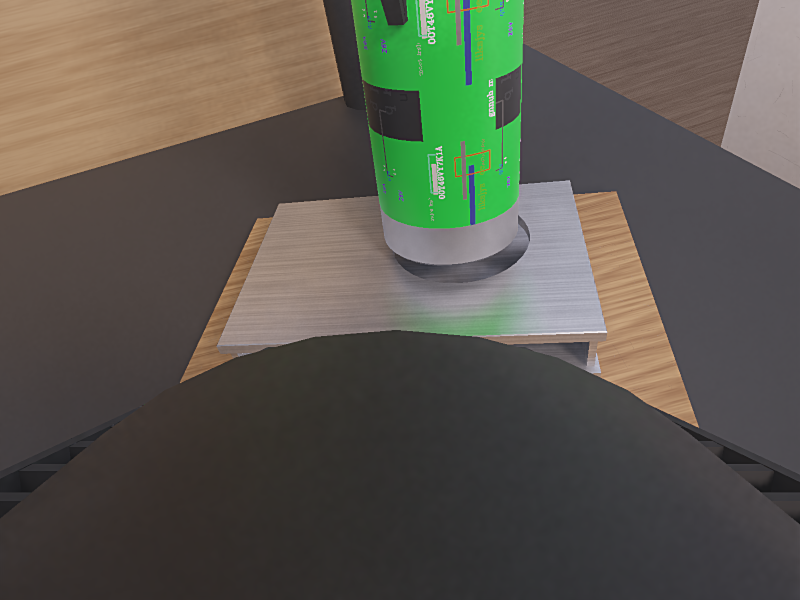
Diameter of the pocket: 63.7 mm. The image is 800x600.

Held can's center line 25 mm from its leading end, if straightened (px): (445, 184)
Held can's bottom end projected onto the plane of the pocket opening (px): (451, 237)
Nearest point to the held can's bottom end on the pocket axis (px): (459, 232)
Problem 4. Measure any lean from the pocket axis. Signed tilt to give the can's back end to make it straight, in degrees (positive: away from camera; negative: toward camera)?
-5.7°
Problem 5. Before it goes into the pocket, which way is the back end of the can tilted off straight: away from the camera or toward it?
The back end is tilted 5.7° away from the camera.
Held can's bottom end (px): (450, 231)
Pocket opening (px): (459, 238)
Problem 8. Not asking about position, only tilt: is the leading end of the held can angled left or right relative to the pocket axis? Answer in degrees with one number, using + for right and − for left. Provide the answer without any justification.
-2.1
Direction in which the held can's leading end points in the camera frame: [0.11, 0.79, 0.61]
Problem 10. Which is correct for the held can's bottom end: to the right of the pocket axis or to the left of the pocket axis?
Left
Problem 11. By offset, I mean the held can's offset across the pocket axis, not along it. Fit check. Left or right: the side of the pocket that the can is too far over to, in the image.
Left
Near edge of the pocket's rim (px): (464, 282)
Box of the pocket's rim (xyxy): [392, 200, 529, 283]
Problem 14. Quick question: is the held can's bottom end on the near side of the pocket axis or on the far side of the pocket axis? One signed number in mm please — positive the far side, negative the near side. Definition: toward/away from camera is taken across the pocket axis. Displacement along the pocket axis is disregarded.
1.3
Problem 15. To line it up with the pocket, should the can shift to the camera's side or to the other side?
the camera's side
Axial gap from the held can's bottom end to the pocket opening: 3.4 mm
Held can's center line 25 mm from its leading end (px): (447, 182)
